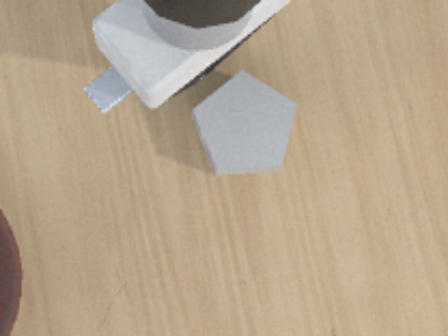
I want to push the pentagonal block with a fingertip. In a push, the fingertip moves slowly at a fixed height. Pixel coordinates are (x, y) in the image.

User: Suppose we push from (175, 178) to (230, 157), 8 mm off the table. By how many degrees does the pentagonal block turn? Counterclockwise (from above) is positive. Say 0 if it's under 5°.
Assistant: 22

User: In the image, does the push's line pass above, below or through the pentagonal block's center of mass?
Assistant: Below it

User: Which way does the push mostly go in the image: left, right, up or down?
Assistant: right
